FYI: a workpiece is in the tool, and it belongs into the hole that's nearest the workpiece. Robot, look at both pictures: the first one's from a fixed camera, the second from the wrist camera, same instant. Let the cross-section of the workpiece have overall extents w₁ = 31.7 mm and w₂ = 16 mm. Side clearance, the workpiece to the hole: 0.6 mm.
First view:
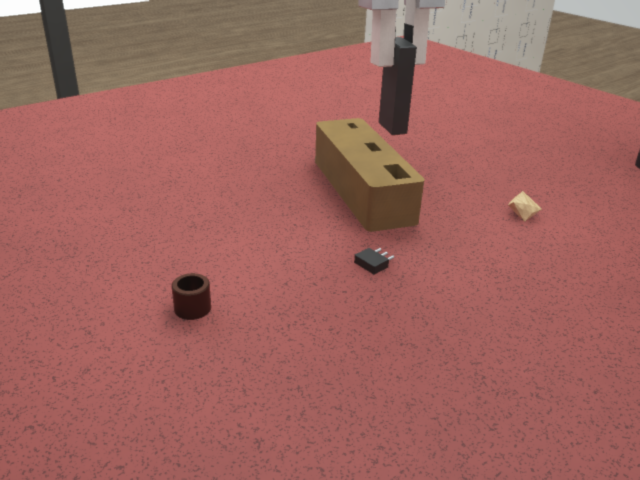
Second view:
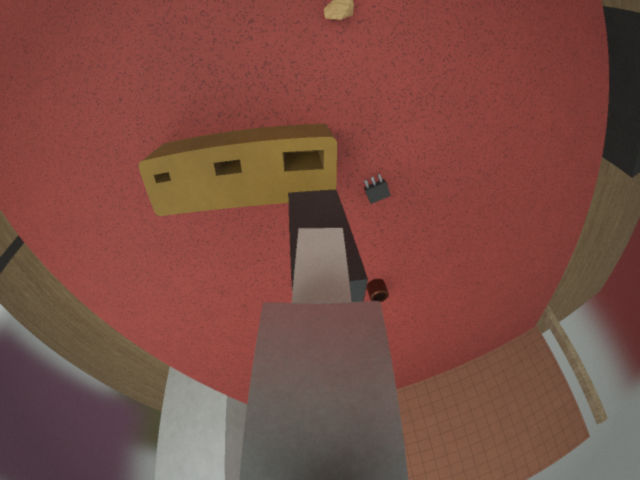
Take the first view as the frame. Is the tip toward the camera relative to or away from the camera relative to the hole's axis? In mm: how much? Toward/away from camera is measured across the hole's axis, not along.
toward, 7.7 mm
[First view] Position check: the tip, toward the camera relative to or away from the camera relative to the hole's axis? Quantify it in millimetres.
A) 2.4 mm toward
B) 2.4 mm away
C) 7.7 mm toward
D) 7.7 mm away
C
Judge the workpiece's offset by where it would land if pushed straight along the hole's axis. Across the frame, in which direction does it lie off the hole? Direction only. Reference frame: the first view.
left
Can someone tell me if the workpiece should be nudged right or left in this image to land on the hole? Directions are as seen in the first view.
It should be nudged right.
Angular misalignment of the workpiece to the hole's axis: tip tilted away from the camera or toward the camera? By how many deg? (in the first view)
away, 1°
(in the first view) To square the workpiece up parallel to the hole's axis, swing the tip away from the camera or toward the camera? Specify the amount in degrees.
toward, 1°
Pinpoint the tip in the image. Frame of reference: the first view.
x=392, y=128
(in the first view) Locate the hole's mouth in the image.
x=396, y=171
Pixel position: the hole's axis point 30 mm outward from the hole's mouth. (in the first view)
x=400, y=143
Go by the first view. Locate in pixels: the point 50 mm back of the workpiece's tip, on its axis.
x=397, y=76
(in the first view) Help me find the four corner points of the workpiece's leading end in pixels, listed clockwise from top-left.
x=379, y=123, x=392, y=122, x=405, y=134, x=392, y=135
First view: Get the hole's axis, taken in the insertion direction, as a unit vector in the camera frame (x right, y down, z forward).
[-0.03, 0.85, 0.52]
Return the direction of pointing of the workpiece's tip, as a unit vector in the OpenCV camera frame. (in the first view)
[-0.03, 0.85, 0.53]
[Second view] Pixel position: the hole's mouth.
x=303, y=160
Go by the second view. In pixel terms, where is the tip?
x=312, y=200
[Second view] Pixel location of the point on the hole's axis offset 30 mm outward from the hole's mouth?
x=305, y=175
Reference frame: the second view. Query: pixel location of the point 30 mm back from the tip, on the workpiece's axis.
x=317, y=226
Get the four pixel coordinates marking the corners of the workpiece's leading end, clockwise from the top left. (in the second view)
x=289, y=193, x=334, y=189, x=334, y=207, x=291, y=211
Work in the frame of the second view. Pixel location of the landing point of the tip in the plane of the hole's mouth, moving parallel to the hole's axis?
x=308, y=172
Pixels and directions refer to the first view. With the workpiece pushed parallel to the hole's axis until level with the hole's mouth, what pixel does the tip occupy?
x=388, y=173
